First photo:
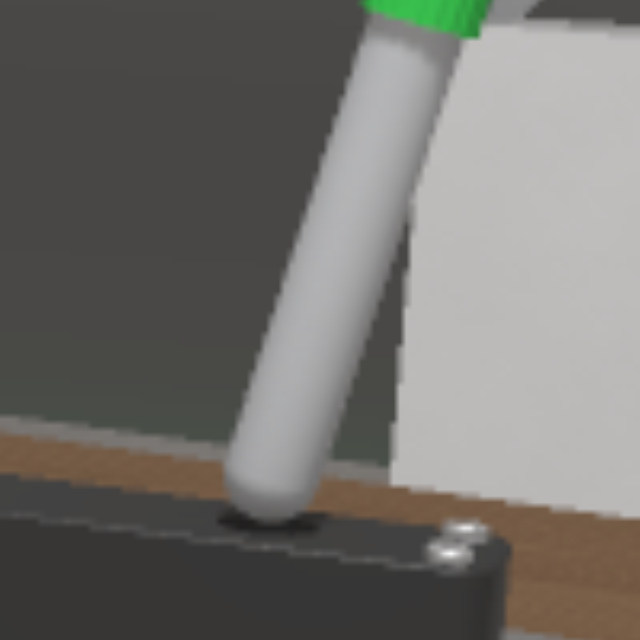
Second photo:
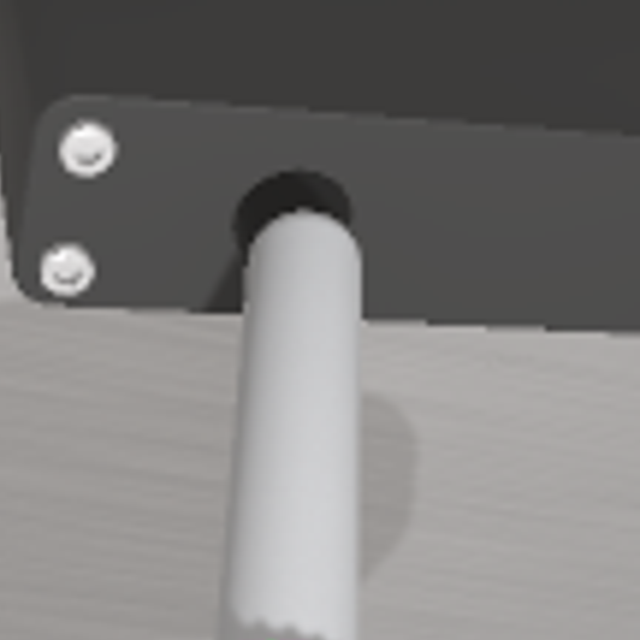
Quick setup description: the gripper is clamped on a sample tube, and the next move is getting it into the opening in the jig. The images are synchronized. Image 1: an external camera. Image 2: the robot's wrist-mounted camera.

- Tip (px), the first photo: [257, 518]
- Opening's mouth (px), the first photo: [268, 524]
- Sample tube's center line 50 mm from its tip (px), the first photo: [382, 134]
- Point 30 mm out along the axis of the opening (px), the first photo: [287, 285]
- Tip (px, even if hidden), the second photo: [305, 235]
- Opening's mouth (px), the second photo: [292, 221]
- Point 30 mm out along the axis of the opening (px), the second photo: [355, 405]
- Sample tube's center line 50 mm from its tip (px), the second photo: [289, 579]
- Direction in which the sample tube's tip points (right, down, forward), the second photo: [0.06, -0.58, 0.81]
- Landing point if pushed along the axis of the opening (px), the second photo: [305, 233]
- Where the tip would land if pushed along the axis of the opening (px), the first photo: [257, 521]
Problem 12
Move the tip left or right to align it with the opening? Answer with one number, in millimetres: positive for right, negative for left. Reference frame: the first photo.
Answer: +1.4
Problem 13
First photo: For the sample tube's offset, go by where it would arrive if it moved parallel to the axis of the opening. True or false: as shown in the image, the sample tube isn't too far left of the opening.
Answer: False
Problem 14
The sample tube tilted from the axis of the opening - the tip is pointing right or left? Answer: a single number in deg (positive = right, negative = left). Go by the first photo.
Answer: -13.0
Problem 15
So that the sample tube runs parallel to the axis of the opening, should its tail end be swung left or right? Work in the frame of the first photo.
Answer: Left
